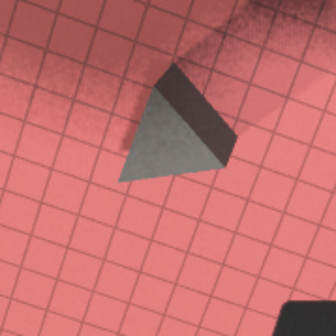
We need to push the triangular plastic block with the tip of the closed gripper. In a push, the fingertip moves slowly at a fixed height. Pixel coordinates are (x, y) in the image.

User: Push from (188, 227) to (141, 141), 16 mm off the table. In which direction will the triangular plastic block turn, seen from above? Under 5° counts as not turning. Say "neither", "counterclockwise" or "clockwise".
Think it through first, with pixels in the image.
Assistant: In the image, it goes mostly up.
The center of mass is at (175, 130).
The push's line passes left of the center of mass.
Pushing up, left of the center of mass, turns it clockwise.
Answer: clockwise
